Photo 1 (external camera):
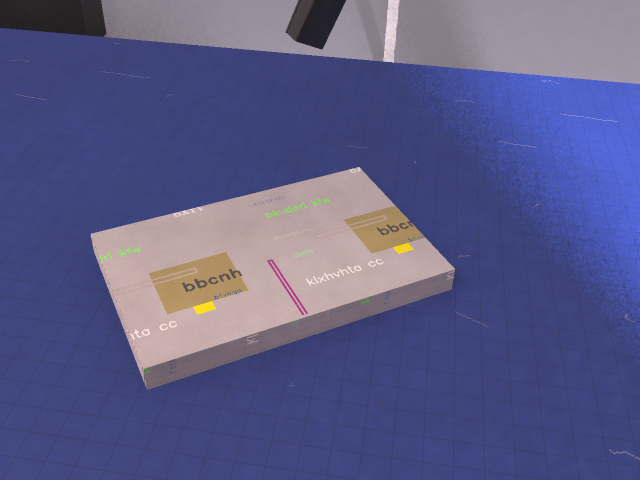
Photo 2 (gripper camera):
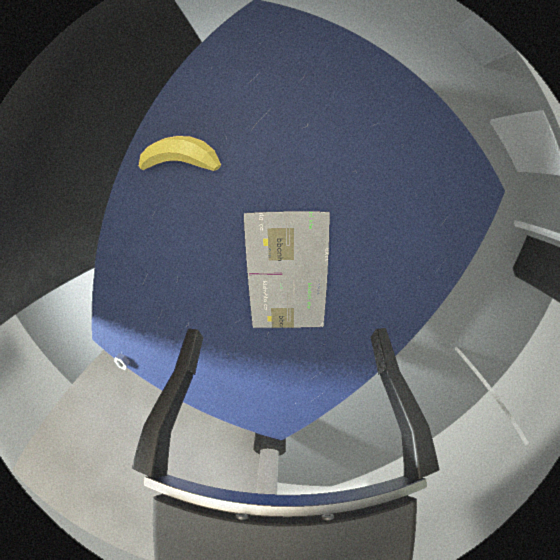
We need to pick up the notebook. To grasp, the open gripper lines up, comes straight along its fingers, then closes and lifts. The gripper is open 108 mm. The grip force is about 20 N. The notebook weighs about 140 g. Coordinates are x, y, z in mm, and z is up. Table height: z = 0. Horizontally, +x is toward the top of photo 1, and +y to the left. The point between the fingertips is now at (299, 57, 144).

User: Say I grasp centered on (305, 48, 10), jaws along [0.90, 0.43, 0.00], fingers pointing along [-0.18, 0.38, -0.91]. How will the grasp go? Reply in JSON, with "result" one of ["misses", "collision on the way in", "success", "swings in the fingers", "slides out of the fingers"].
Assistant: {"result": "success"}
